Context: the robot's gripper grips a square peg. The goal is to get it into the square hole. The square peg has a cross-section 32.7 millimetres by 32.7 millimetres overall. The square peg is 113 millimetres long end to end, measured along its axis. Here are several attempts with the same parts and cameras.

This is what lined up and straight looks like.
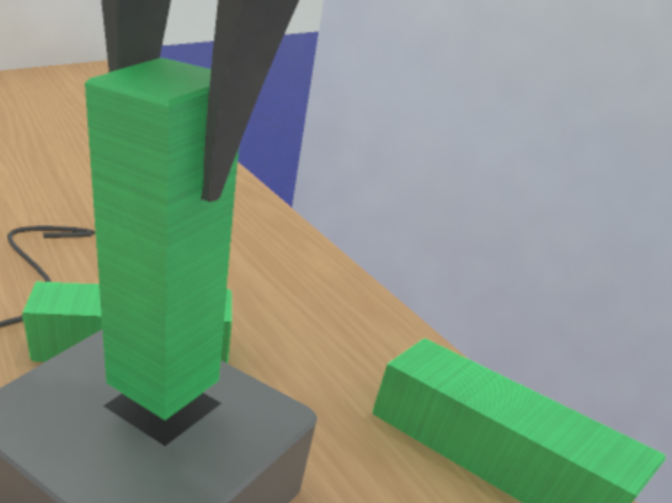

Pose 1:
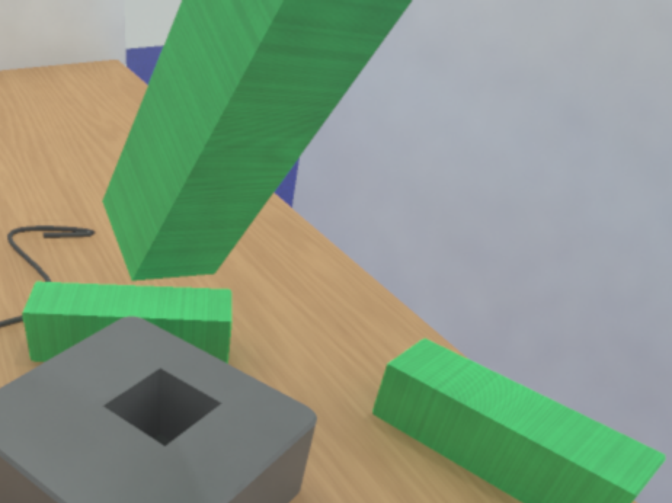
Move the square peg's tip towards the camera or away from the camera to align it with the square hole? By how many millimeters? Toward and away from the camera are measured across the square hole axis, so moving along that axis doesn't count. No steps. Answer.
towards, 4 mm
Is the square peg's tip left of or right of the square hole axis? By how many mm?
left, 2 mm
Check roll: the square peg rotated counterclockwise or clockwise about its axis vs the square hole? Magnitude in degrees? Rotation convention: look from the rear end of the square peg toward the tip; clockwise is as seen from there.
clockwise, 23°
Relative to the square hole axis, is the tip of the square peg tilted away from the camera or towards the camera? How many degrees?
away, 22°
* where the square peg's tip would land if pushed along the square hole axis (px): (157, 398)
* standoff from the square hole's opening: 72 mm

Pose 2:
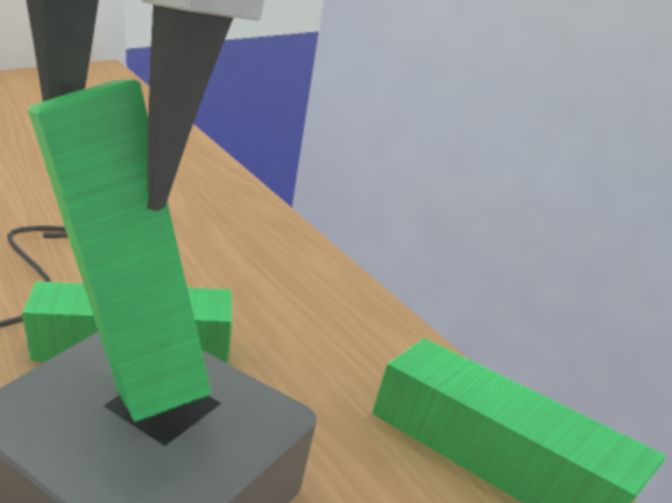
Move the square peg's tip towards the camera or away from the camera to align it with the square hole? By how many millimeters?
0 mm
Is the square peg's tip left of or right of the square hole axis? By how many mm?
0 mm
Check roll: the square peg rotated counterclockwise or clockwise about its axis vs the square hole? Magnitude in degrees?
clockwise, 30°
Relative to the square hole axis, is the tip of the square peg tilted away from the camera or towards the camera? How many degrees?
towards, 11°
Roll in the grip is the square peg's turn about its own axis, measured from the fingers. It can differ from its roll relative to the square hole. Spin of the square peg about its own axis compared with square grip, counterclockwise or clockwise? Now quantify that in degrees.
clockwise, 29°
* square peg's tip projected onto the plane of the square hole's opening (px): (162, 404)
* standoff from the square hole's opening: 7 mm

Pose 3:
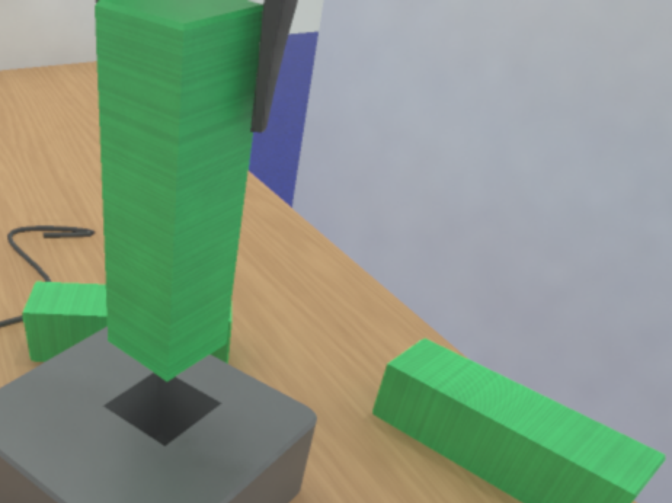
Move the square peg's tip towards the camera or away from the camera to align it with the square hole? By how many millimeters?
towards, 2 mm
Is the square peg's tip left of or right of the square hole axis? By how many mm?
right, 2 mm
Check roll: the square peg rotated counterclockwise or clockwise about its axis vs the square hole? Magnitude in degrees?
clockwise, 2°
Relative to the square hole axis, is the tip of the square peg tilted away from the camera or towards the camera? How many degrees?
away, 2°
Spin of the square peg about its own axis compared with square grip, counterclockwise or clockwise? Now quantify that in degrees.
clockwise, 24°
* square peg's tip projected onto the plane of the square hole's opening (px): (166, 402)
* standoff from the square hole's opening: 30 mm

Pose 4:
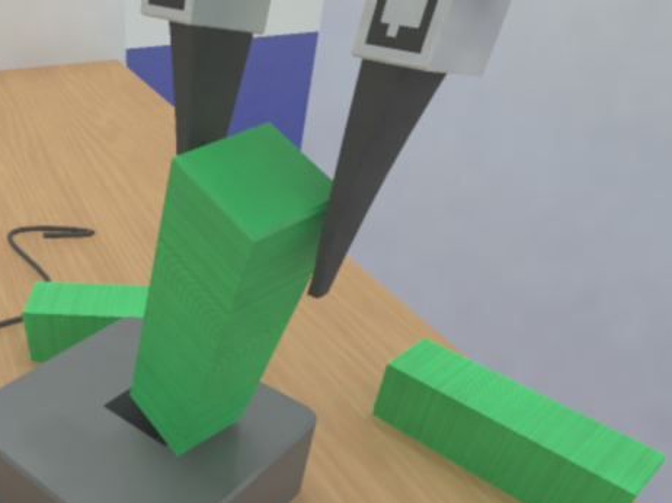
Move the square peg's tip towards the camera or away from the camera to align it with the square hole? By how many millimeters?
away, 9 mm
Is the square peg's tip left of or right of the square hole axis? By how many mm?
right, 9 mm
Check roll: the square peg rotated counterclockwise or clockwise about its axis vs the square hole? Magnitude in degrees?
clockwise, 10°
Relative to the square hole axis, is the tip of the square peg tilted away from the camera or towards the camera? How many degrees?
away, 17°
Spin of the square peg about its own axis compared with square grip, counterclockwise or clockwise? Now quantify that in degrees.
clockwise, 11°
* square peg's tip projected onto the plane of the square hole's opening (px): (184, 418)
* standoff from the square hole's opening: 6 mm

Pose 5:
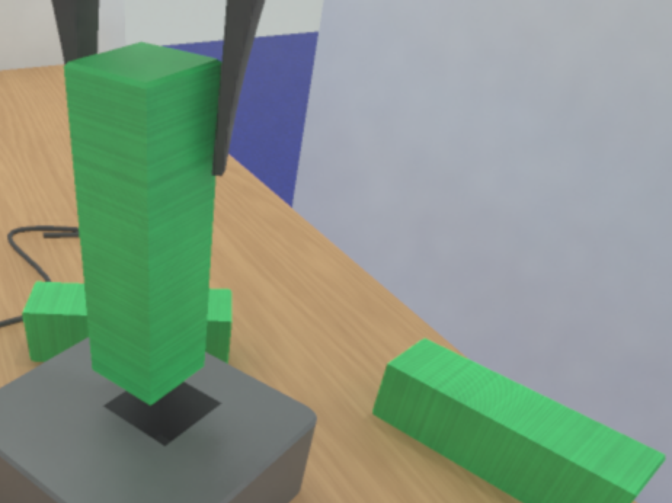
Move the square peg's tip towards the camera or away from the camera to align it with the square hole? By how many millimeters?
towards, 5 mm
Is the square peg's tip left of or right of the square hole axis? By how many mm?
left, 6 mm
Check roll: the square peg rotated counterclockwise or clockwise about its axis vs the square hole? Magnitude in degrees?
counterclockwise, 1°
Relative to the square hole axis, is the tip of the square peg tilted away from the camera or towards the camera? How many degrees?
away, 1°
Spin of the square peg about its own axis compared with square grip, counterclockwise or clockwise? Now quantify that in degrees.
clockwise, 28°
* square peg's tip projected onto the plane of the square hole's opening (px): (148, 396)
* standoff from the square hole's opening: 14 mm

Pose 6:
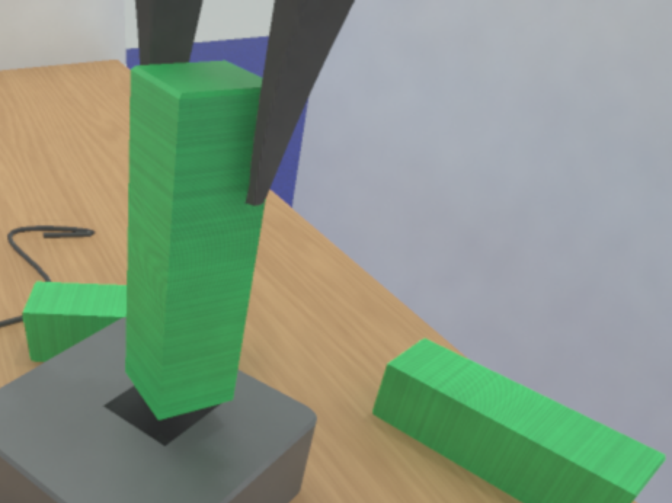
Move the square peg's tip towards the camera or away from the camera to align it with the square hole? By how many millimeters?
away, 3 mm
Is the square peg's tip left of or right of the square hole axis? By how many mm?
right, 6 mm
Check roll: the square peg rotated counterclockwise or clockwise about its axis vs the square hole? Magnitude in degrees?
clockwise, 22°
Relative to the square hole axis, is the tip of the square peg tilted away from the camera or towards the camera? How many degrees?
towards, 2°
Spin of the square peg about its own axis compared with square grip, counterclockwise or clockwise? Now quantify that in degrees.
clockwise, 22°
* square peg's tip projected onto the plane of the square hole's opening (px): (177, 409)
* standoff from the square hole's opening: 12 mm

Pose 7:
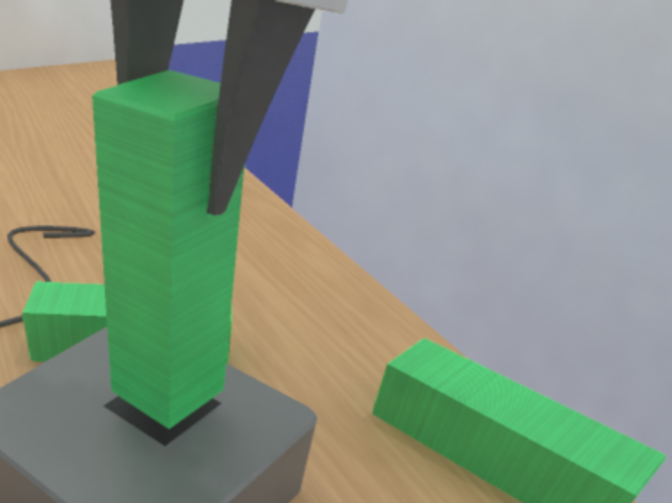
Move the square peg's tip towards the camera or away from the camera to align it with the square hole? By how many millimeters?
away, 2 mm
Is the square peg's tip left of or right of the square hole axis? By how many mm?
right, 2 mm
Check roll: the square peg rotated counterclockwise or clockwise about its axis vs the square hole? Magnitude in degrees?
clockwise, 1°
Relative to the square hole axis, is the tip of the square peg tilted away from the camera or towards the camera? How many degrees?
0°
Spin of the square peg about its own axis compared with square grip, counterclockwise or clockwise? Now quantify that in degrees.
0°
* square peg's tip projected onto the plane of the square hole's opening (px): (167, 407)
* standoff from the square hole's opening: 8 mm
